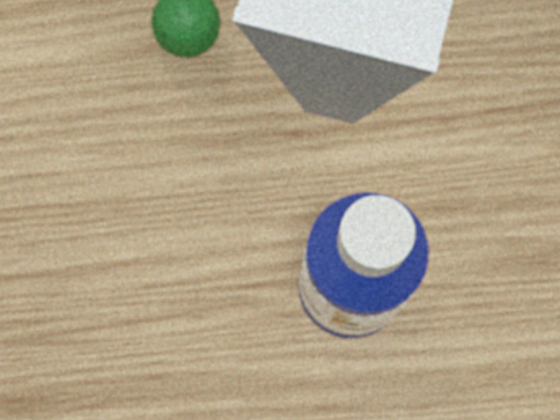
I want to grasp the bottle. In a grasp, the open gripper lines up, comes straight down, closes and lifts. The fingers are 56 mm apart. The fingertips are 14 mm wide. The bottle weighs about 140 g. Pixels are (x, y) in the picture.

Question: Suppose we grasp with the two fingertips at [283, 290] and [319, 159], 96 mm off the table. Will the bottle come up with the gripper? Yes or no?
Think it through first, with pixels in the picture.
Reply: Way in: clear.
Between the pads: nothing. They close 7 mm to the side of it.
Answer: No
